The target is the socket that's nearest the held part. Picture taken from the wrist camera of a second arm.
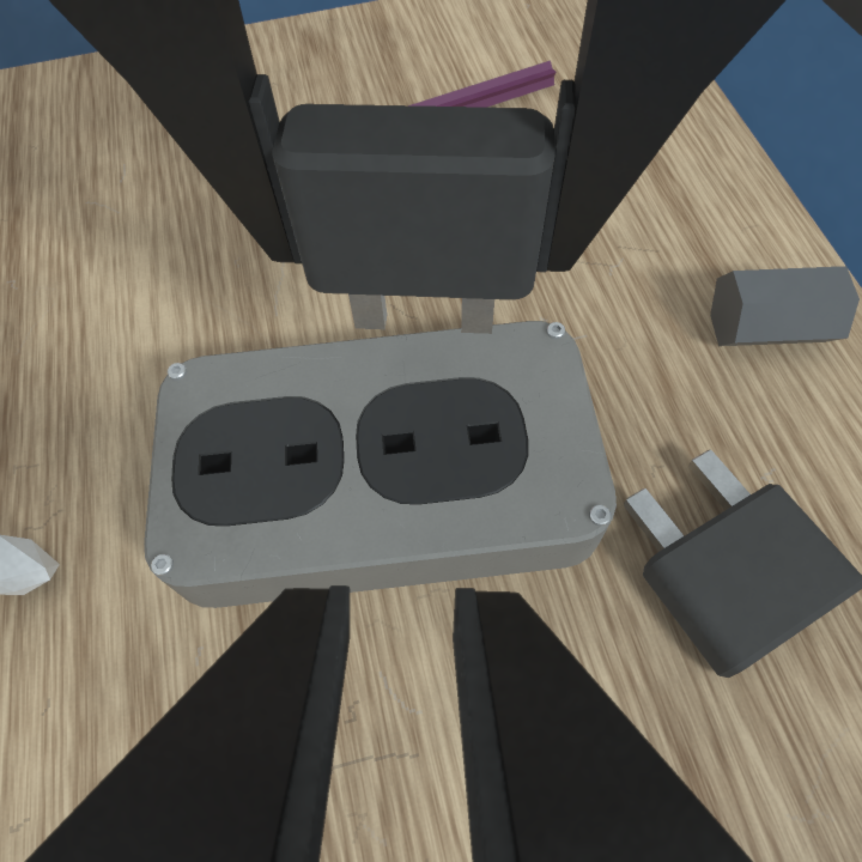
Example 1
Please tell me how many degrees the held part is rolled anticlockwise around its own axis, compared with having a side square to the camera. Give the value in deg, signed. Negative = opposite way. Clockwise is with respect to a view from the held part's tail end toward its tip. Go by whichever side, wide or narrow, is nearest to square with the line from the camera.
-7
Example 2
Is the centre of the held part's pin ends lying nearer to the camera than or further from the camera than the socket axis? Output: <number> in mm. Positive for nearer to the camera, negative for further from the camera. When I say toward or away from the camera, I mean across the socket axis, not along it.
-5.4
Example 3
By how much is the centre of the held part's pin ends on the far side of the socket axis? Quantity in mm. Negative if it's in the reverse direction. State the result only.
5.4
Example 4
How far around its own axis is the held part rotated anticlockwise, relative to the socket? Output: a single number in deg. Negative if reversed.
-10
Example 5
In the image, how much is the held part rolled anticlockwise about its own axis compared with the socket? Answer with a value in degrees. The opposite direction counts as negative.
-10
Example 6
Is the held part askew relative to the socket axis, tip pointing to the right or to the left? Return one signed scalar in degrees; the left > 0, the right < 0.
0
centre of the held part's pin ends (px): (423, 324)
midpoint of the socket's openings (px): (441, 437)
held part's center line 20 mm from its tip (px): (420, 258)
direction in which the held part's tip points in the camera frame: [0.03, 0.48, 0.88]
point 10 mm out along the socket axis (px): (440, 418)
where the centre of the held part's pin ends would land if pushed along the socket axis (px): (430, 419)
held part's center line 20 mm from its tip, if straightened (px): (419, 258)
